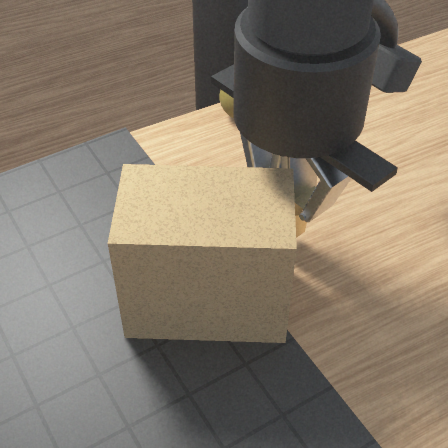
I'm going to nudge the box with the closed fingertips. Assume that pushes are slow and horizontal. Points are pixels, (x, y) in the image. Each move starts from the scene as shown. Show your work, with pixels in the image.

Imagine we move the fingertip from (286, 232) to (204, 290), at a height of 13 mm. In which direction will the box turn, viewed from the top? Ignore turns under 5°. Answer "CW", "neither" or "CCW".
Center of mass: (206, 255)
The line of the push goes through the center of mass.
The fingertip meets that side 46° from head-on, so it slides along it, and the force ends up left of the center of mass.
That turns it clockwise.
Answer: CW

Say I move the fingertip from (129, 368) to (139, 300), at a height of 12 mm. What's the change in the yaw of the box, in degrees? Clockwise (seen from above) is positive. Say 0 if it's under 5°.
Center of mass: (206, 255)
Looking along the push, its line passes 41 mm left of the center of mass.
Pushing on the left turns it clockwise.
Answer: 32

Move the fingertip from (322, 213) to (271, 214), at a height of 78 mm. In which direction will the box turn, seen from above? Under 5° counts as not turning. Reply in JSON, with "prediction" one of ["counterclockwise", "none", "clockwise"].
Center of mass: (206, 255)
The line of the push goes through the center of mass.
That leaves almost no lever to turn it.
Answer: {"prediction": "none"}

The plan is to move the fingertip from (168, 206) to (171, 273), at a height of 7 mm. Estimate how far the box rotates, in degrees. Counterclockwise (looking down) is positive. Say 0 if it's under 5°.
Center of mass: (206, 255)
Looking along the push, its line passes 21 mm right of the center of mass.
Pushing on the right turns it counterclockwise.
Answer: 25

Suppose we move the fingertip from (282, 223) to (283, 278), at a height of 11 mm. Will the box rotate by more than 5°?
Center of mass: (206, 255)
Looking along the push, its line passes 48 mm left of the center of mass.
Pushing on the left turns it clockwise.
Answer: Yes.
